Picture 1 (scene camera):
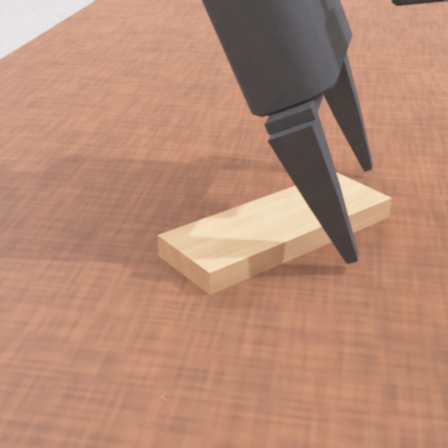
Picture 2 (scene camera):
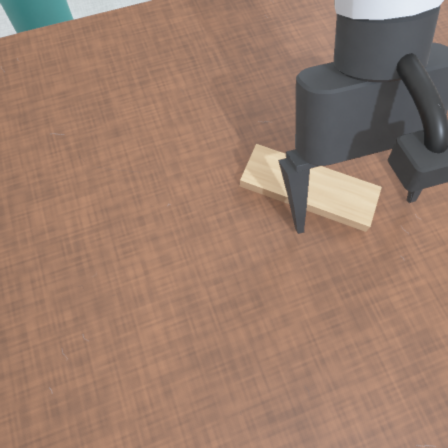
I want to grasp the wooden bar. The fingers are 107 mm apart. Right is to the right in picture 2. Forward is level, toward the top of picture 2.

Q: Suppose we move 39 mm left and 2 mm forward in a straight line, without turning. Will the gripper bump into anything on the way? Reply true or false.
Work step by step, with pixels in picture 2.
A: Path of the gripper's tip: (356, 216) to (315, 214)
Height above the table: 6 mm to 6 mm
After 27 mm, a finger hits the wooden bar at (379, 191).
Answer: true
